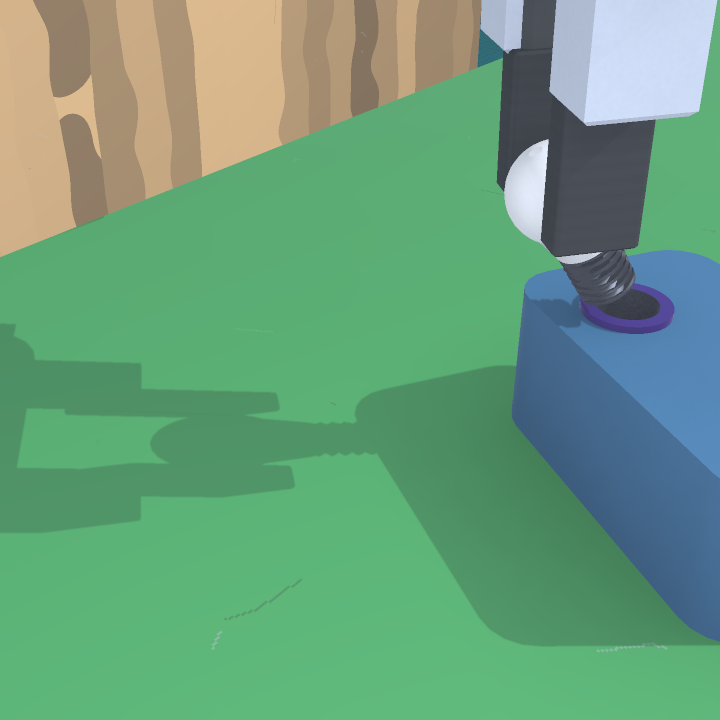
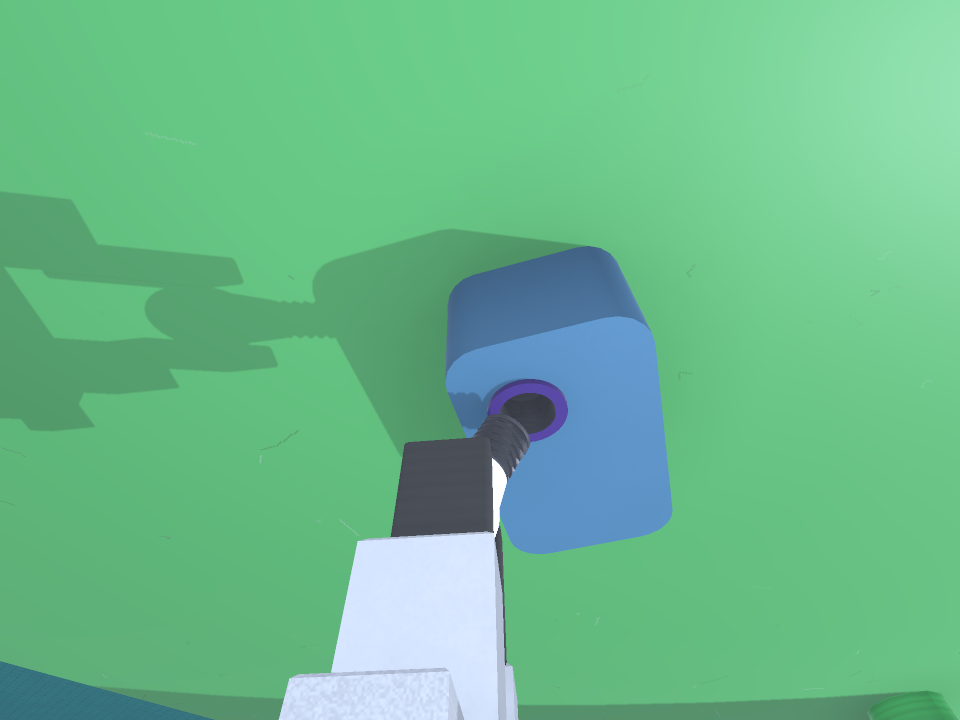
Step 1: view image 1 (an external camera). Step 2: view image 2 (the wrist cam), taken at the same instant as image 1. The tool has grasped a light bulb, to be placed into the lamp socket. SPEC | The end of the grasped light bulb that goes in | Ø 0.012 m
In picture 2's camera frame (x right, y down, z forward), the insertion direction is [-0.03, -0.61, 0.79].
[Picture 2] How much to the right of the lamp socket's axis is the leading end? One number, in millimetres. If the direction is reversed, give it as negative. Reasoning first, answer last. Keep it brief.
Leading end at (508, 432), lamp socket at (527, 414)
Gap along the axis ≈ 4.9 mm
Pushed straight in, it lands at (506, 417)
Its miss has a component of 21.5 px left
Scale that way ≈ 4.3 px/mm
Offset = 21.5 / 4.3 = 5.0 mm
Answer: -5.0

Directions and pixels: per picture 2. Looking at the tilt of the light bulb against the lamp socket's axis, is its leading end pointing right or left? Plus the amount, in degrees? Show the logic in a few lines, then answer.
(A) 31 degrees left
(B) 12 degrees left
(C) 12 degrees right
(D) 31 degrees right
Leading end at (508, 432)
10 mm back along its center line: (486, 463)
If it were straight, that would be at (511, 466)
The difference has a component of 24.6 px left
At about 4.69 px/mm, that's 24.6 / 4.69 = 5.2 mm
Its tail end leans asin(5.2 / 10) = 31° that way, so its leading end points right
Answer: D
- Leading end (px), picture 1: (608, 285)
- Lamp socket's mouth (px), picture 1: (627, 303)
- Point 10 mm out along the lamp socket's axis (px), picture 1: (634, 259)
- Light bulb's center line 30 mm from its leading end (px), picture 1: (545, 170)
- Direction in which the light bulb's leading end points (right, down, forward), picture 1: [0.52, 0.66, 0.54]
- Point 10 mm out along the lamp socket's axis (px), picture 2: (532, 445)
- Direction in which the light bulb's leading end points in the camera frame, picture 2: [0.50, -0.57, 0.66]
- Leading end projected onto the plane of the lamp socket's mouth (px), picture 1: (604, 307)

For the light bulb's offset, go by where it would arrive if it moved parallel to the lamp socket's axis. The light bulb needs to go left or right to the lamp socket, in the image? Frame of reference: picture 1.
Right

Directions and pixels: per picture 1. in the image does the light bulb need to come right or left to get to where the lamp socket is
right
